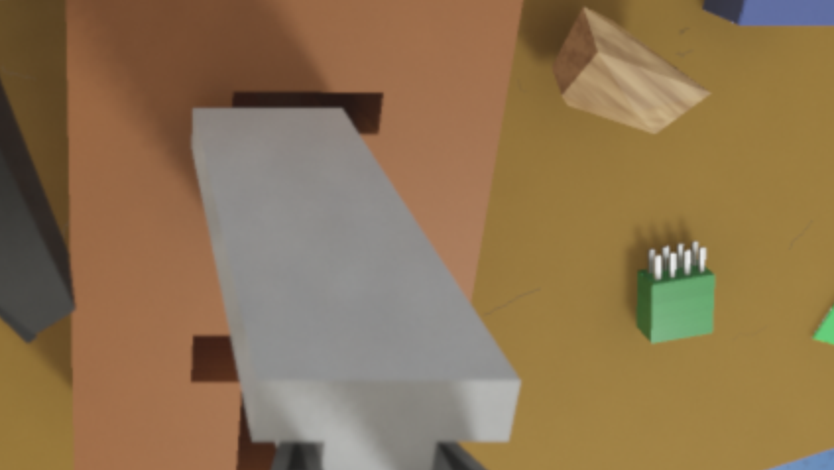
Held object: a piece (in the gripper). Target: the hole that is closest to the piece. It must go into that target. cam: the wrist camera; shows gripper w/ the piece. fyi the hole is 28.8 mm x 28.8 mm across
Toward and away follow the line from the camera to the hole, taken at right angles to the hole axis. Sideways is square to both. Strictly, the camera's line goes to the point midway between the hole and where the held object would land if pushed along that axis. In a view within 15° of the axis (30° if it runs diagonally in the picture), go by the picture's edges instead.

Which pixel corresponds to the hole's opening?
(302, 162)
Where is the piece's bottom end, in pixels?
(262, 177)
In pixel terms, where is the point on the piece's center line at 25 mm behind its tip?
(282, 230)
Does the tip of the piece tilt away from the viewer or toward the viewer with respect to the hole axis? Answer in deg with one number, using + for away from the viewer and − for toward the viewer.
0
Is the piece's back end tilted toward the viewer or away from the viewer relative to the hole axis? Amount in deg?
0°
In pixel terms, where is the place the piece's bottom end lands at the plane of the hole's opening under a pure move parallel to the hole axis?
(261, 173)
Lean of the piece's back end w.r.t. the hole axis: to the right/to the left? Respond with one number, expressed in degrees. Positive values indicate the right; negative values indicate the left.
0
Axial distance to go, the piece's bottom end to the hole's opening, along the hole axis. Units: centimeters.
0.20 cm
